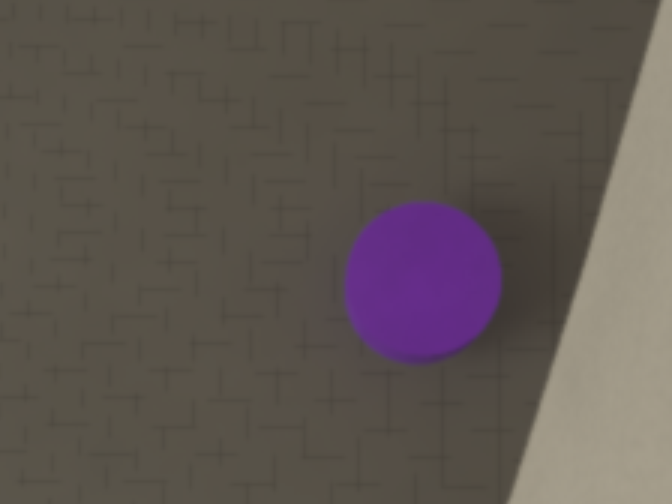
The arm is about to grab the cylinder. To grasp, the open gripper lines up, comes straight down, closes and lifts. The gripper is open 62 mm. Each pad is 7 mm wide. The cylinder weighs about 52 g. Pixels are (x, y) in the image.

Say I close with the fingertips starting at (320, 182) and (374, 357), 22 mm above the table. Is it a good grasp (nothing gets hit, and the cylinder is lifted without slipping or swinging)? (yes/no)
no
